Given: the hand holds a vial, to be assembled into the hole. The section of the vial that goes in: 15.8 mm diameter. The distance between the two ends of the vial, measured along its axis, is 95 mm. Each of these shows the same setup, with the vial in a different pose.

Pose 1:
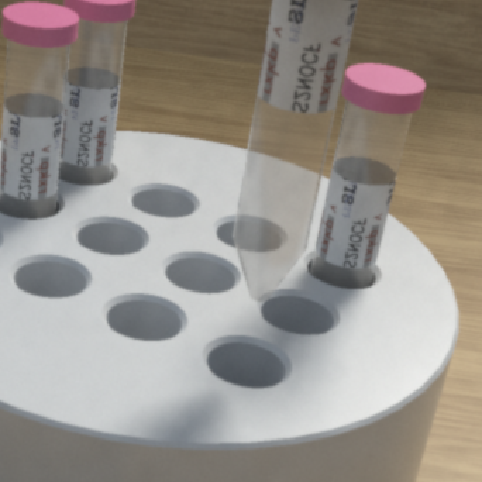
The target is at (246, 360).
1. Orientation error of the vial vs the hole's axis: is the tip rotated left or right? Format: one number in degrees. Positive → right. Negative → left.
0

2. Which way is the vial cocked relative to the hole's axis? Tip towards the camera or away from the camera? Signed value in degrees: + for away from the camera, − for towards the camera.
0
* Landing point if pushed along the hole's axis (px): (246, 360)
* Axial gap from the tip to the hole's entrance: 17 mm

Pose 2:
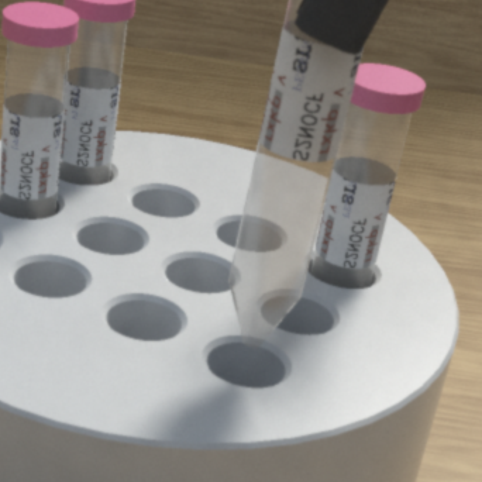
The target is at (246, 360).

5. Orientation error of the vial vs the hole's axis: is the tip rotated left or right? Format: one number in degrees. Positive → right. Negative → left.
-2

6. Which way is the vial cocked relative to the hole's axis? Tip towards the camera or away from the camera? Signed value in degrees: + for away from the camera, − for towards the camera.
-3
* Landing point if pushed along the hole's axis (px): (246, 371)
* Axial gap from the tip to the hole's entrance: 8 mm

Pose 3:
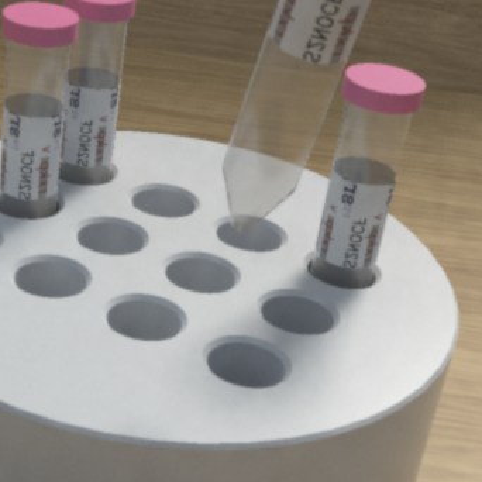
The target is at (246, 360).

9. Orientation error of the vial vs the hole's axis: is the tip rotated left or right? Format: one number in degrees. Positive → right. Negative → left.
-8

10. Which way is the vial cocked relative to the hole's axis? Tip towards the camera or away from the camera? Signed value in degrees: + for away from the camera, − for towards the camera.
11
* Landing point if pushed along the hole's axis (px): (218, 355)
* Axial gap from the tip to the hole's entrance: 34 mm

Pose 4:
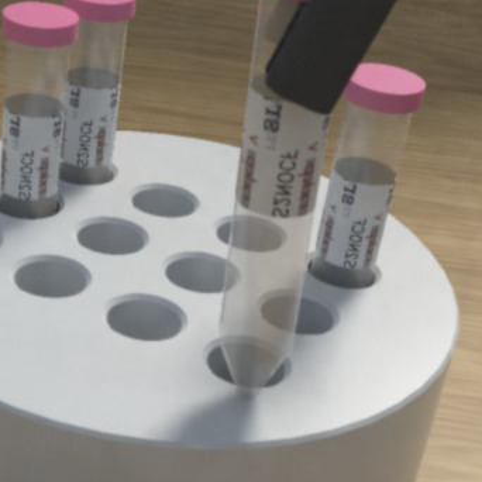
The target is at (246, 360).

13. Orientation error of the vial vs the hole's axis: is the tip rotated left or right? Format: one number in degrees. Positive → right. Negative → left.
2

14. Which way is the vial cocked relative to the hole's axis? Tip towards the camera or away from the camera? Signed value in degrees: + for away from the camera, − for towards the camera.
0
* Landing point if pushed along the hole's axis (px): (247, 394)
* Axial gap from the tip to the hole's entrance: 0 mm

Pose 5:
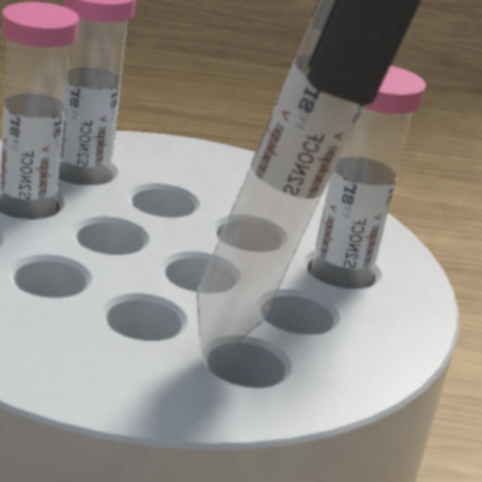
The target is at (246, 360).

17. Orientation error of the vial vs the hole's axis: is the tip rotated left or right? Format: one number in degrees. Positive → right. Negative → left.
-12
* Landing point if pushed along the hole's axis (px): (207, 360)
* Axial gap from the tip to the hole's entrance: 2 mm

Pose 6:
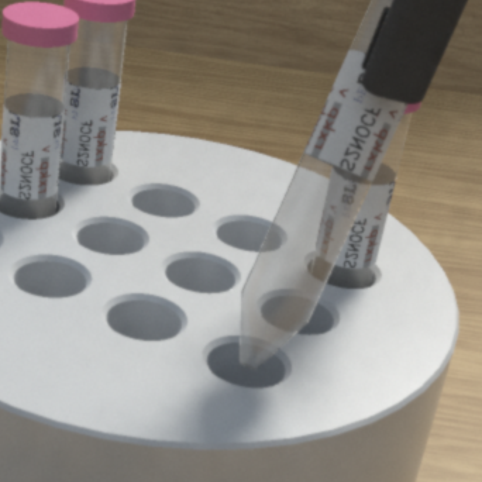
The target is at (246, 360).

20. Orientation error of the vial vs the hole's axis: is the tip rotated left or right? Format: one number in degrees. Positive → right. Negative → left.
-13

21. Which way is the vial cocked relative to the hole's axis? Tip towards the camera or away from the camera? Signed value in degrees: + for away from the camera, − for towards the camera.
-25
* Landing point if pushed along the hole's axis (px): (244, 380)
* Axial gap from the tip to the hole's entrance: 4 mm

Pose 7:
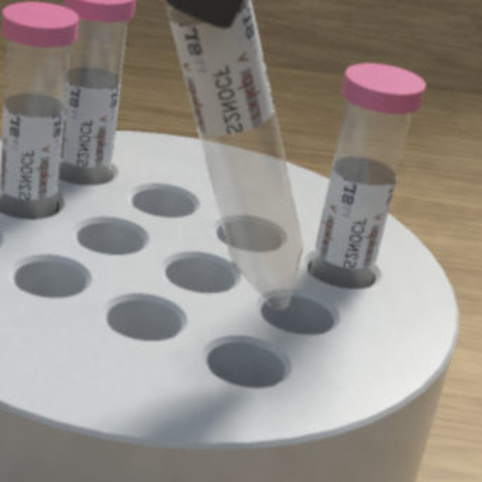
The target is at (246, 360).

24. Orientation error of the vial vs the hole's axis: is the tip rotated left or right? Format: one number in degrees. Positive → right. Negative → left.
20

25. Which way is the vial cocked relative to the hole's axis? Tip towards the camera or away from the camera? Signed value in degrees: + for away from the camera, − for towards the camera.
6
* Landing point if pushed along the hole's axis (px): (268, 360)
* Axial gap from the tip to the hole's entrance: 15 mm

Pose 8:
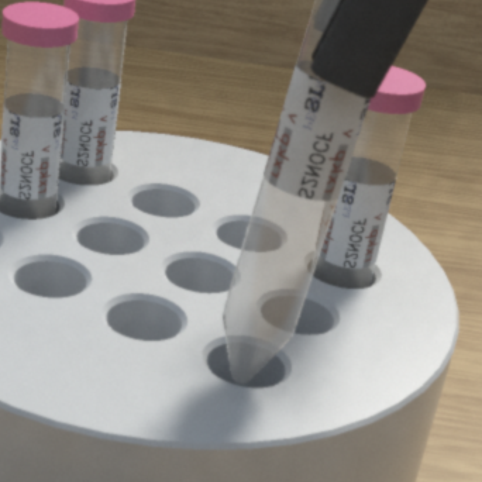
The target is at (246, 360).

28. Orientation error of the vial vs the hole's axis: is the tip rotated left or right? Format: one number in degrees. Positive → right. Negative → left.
-6

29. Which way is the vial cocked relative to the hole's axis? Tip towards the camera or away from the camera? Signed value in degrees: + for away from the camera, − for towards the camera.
-6
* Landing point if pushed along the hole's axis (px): (240, 380)
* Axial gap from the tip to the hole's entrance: 0 mm
